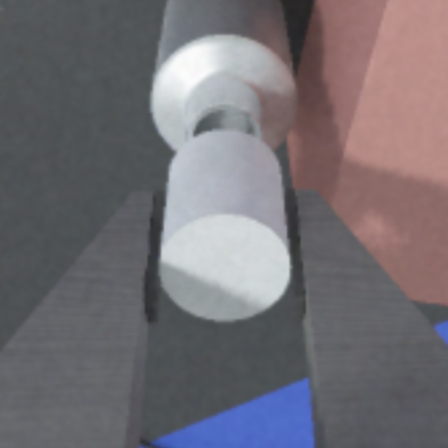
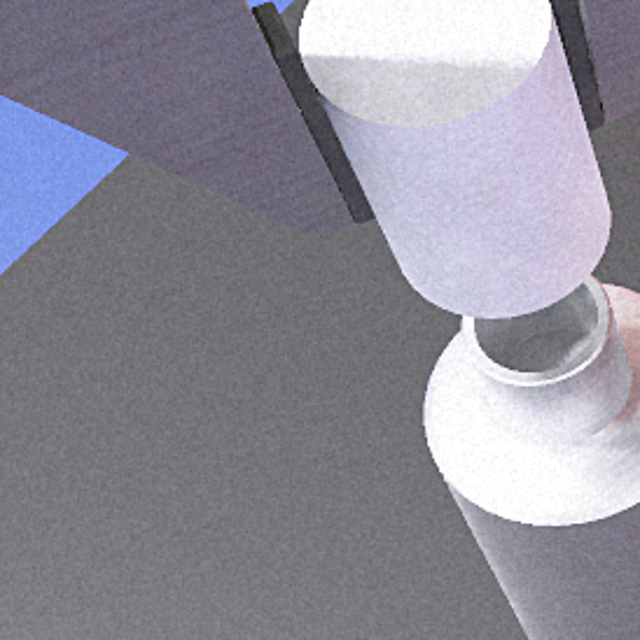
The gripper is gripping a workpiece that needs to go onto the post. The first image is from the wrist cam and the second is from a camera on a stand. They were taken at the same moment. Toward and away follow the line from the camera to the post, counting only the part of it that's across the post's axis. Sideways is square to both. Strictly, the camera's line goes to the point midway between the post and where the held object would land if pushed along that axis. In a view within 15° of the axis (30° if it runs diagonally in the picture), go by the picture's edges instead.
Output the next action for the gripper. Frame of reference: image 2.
It's lined up and straight, so push it straight on.
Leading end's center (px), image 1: (225, 178)
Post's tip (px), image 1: (224, 138)
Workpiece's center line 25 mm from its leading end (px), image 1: (224, 258)
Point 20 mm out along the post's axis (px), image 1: (224, 190)
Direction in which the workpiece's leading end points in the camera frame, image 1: [-0.02, -0.55, 0.84]
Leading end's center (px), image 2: (503, 229)
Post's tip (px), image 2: (536, 319)
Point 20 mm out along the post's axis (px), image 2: (490, 200)
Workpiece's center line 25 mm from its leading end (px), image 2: (435, 51)
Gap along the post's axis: 15.5 mm
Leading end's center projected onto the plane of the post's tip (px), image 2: (537, 319)
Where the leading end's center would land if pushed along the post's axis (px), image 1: (225, 139)
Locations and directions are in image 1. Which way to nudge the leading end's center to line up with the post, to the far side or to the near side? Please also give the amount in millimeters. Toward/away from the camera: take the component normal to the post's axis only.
Near side, 0.1 mm
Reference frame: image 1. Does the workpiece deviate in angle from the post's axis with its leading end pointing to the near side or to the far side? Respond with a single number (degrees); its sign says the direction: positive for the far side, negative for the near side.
0
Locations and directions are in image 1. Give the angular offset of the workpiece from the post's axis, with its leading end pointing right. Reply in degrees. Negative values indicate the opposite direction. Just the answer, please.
0
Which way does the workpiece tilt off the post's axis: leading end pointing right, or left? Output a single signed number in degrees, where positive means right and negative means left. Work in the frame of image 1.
0
